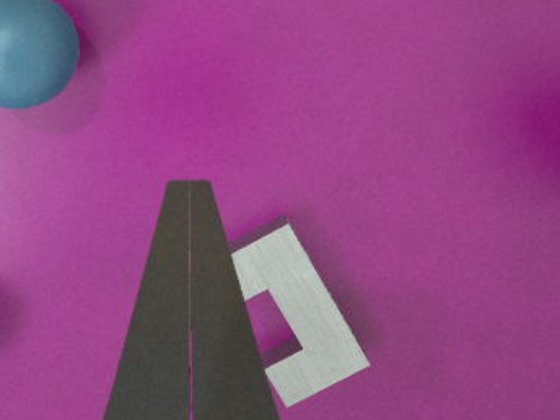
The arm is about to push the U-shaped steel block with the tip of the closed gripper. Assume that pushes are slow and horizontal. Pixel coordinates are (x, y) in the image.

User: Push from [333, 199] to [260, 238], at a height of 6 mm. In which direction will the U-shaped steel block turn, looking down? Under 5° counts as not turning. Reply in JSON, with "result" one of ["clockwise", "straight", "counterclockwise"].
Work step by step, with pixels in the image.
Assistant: In the image, it goes mostly left.
The center of mass is at [291, 308].
The push's line passes above the center of mass.
Pushing left, above the center of mass, turns it counterclockwise.
Answer: {"result": "counterclockwise"}
